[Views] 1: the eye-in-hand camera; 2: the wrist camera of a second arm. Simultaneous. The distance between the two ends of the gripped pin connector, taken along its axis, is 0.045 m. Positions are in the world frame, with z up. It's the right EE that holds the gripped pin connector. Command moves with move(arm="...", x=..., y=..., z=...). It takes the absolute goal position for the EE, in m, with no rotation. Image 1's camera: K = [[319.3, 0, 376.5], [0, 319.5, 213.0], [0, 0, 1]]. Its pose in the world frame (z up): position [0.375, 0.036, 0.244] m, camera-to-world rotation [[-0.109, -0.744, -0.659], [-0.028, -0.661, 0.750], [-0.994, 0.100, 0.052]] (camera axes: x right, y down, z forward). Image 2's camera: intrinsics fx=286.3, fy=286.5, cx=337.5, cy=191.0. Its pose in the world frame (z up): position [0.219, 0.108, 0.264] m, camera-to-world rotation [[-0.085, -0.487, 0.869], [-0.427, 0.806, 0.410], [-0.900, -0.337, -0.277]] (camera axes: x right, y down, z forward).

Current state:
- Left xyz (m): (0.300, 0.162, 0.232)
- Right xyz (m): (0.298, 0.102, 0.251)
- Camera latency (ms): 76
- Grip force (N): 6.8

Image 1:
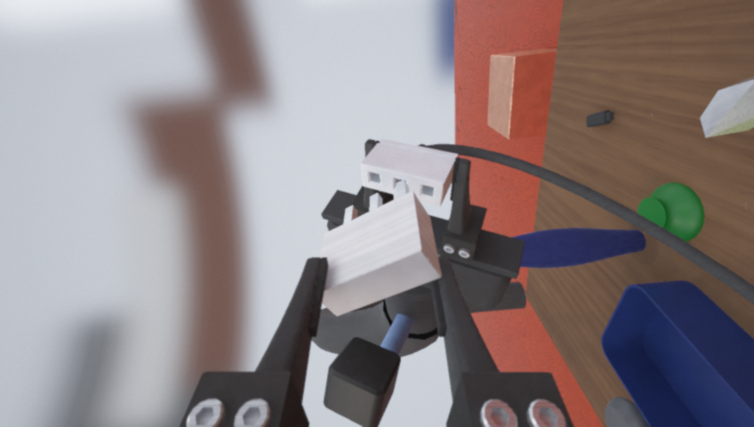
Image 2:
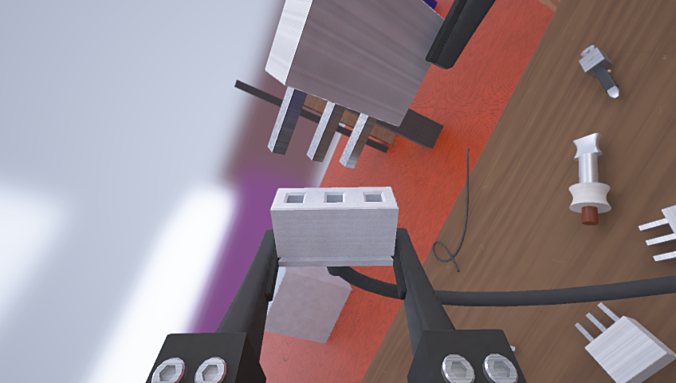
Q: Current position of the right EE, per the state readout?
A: (0.298, 0.102, 0.251)
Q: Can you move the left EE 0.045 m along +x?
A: move(arm="left", x=0.345, y=0.162, z=0.232)
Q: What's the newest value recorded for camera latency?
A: 76 ms
